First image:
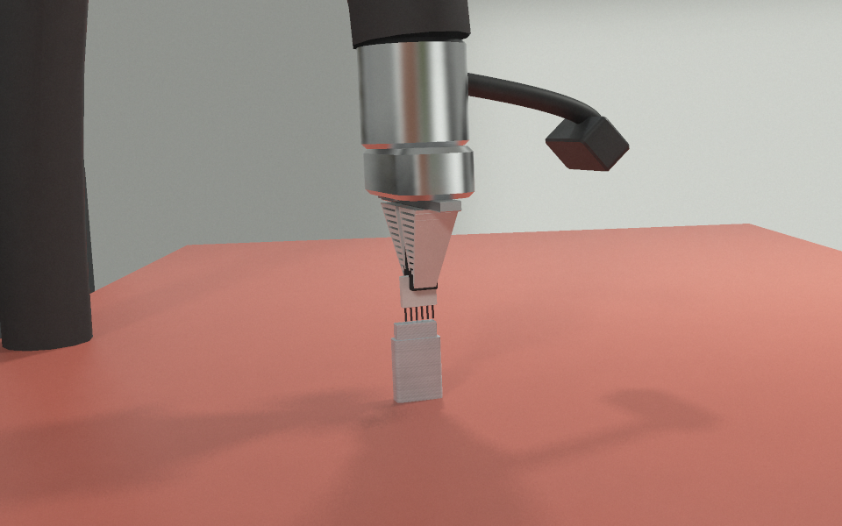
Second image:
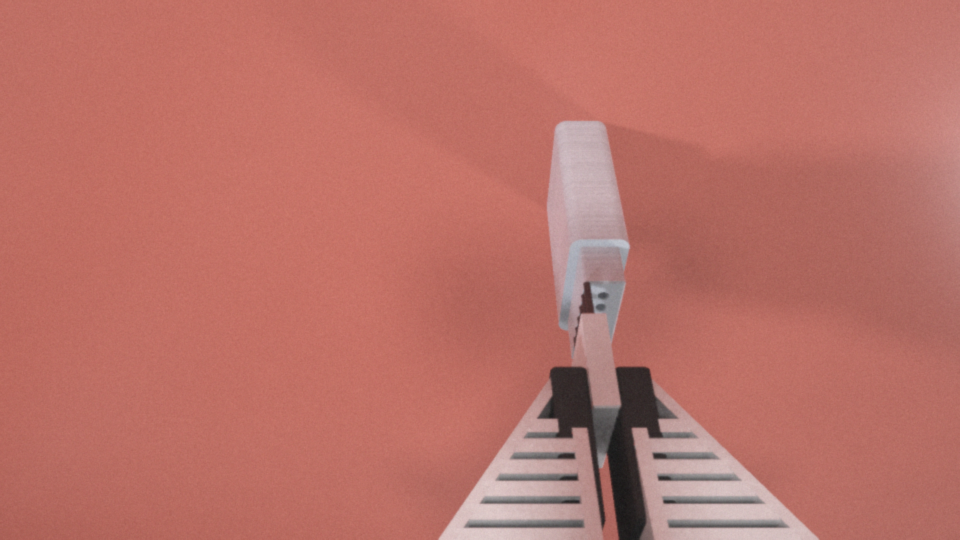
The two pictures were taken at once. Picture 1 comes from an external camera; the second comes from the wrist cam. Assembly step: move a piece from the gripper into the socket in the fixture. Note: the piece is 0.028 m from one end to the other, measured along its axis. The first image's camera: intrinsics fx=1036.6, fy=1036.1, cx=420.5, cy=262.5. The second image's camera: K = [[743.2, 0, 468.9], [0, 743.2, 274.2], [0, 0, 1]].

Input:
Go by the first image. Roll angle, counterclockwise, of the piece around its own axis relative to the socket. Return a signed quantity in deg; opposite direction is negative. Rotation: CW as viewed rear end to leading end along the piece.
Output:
0
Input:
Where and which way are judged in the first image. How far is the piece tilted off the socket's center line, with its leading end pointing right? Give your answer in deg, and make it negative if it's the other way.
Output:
1
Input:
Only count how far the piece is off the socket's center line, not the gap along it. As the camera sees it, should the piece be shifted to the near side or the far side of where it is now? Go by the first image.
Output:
the near side
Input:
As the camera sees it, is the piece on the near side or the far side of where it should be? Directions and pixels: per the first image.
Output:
the far side
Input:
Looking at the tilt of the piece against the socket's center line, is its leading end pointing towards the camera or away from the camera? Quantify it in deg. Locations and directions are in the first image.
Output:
1 degree away
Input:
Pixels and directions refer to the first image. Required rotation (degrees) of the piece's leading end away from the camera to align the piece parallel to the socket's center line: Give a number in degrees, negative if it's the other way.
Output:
-1
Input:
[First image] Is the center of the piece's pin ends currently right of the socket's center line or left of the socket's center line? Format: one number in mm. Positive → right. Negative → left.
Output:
3.0
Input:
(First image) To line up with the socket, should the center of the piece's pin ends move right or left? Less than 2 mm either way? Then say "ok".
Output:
Left
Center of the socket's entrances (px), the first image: [415, 321]
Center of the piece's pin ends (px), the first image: [419, 319]
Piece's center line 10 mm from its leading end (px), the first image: [418, 303]
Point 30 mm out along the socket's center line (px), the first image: [413, 273]
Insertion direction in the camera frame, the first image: [0.04, 0.99, 0.13]
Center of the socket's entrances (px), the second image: [597, 324]
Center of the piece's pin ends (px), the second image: [581, 312]
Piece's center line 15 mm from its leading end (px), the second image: [589, 376]
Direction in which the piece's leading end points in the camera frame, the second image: [-0.01, -0.76, 0.65]
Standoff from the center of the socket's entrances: 0.3 mm
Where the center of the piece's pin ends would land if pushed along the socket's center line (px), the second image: [581, 311]
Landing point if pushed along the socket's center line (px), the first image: [419, 320]
